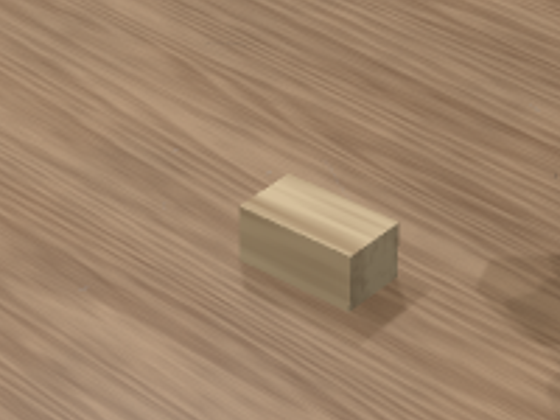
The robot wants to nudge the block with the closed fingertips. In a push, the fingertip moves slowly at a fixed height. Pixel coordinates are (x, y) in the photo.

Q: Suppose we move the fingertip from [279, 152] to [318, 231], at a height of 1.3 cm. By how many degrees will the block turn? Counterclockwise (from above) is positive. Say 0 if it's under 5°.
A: 17
